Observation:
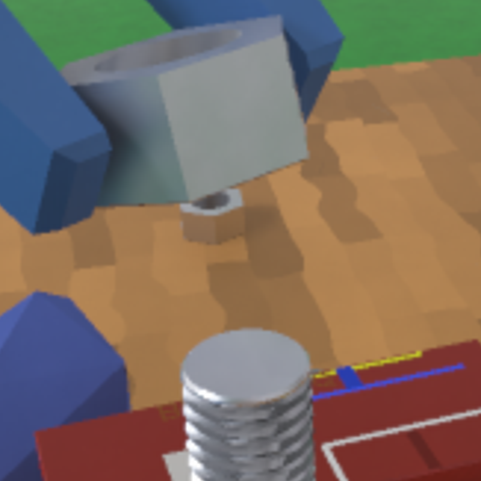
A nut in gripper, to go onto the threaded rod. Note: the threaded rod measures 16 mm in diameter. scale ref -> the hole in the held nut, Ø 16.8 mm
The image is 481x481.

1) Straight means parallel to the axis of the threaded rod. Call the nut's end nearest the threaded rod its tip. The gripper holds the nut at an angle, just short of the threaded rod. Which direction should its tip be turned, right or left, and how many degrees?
Left, 9 degrees
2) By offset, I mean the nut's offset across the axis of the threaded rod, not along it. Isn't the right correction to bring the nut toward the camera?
Yes
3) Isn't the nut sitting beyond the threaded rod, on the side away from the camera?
Yes
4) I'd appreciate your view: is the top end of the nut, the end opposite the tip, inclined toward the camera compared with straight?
No
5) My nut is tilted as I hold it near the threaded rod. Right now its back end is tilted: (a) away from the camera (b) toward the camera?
a
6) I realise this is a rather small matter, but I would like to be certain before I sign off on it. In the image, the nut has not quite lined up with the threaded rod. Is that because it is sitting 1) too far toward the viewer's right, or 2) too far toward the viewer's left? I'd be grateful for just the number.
2
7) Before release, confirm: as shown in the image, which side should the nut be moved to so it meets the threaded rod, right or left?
Right
